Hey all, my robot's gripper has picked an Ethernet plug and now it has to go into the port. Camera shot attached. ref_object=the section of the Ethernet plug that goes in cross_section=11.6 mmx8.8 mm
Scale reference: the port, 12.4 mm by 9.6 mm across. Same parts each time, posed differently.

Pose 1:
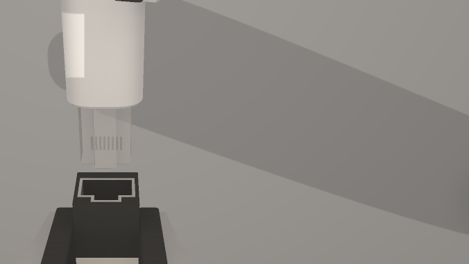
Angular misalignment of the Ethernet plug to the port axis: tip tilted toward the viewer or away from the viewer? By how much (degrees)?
0°
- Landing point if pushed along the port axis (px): [106, 187]

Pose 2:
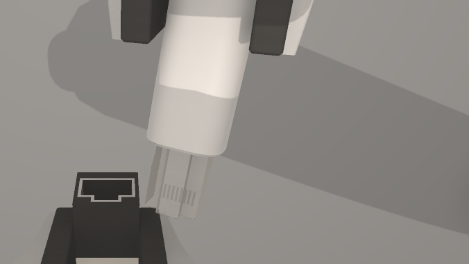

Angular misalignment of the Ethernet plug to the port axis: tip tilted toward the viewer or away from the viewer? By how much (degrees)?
Toward, 10°
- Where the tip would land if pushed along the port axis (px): [172, 212]

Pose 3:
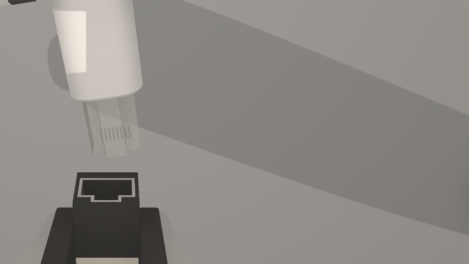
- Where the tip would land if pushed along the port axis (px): [116, 177]
